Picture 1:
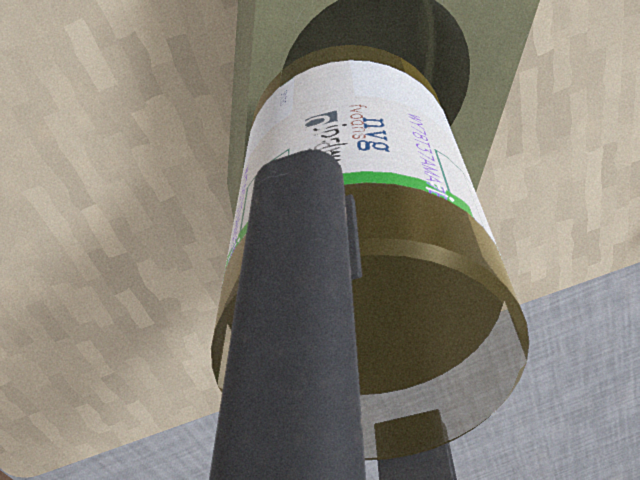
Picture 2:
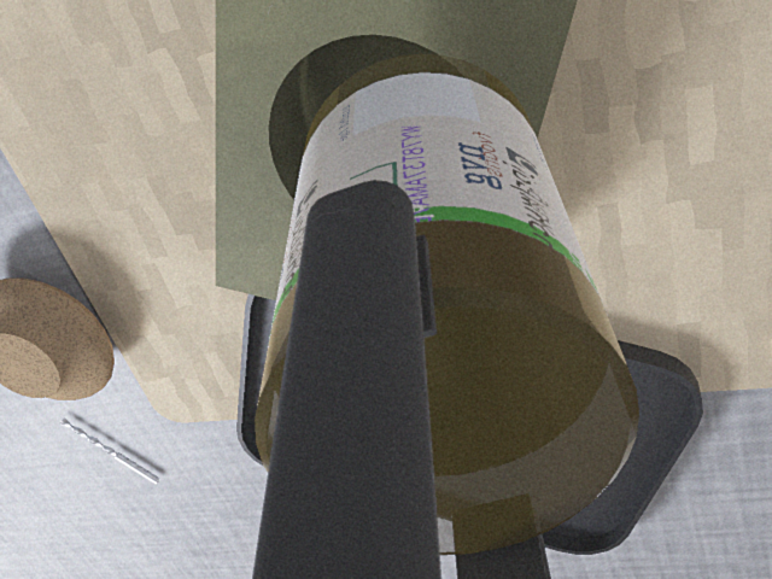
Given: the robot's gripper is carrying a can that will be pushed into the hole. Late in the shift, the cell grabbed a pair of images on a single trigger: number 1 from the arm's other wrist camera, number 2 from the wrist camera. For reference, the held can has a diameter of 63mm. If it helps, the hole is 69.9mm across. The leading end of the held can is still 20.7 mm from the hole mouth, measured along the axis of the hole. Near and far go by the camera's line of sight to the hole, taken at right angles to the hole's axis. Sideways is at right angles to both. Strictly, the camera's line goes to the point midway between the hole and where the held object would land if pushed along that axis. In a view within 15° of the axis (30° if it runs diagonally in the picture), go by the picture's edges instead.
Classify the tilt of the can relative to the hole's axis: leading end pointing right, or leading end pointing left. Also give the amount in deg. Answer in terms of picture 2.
left, 11°
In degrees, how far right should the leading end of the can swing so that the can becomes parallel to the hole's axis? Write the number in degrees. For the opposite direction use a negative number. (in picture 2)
11
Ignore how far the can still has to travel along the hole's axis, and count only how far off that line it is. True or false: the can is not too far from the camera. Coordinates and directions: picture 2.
True
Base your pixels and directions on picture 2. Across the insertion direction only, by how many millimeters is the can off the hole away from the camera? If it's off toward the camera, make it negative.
-12 mm
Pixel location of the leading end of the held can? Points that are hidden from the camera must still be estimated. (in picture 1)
[347, 137]
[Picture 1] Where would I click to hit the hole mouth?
[376, 89]
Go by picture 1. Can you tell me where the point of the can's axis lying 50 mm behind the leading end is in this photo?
[355, 224]
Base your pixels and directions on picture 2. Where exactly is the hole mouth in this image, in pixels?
[378, 150]
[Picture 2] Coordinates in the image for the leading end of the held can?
[419, 165]
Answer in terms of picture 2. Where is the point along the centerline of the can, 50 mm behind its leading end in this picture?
[429, 270]
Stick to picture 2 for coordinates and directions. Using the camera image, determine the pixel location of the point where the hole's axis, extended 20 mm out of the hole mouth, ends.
[364, 180]
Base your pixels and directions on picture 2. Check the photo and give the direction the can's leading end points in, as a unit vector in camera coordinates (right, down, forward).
[0.00, -0.59, 0.81]
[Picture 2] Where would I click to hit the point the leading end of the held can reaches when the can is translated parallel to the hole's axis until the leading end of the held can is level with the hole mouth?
[430, 134]
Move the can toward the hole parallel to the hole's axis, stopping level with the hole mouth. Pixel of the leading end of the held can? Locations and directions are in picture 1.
[333, 110]
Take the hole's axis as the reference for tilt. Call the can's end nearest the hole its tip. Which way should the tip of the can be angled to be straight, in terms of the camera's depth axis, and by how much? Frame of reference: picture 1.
Toward the camera, 6°
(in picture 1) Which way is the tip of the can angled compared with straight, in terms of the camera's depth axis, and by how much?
Away from the camera, 6°
